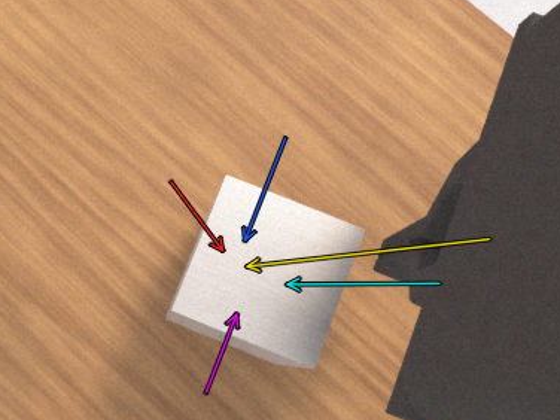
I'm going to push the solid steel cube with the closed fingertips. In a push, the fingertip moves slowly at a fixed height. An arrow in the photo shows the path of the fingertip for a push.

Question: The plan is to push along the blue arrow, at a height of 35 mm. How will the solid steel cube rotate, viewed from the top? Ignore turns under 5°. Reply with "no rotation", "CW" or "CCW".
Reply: CCW
